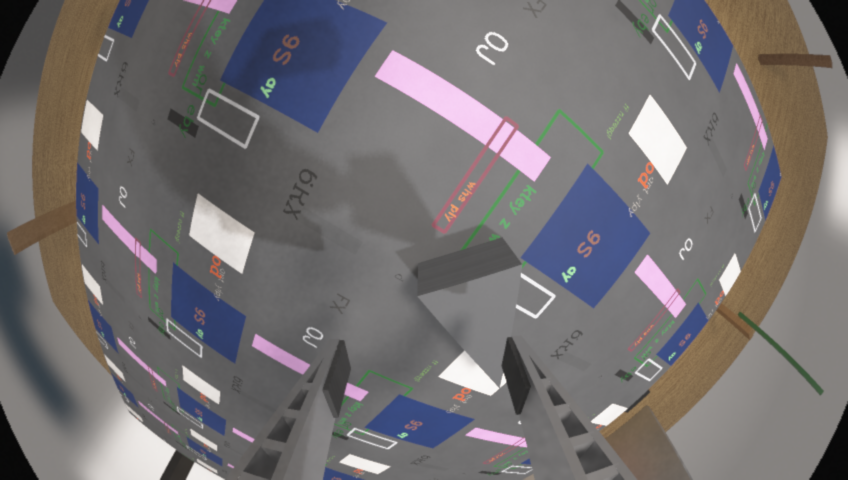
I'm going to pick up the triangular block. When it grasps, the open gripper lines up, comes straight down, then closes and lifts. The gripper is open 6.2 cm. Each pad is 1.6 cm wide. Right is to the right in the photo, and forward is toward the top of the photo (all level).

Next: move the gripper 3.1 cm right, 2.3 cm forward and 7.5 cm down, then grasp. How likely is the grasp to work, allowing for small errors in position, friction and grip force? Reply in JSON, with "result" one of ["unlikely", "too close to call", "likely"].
{"result": "too close to call"}

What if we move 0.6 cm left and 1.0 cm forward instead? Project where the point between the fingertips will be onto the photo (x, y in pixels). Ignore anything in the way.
(410, 336)

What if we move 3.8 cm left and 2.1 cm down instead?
(343, 321)

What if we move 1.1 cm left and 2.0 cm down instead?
(401, 324)
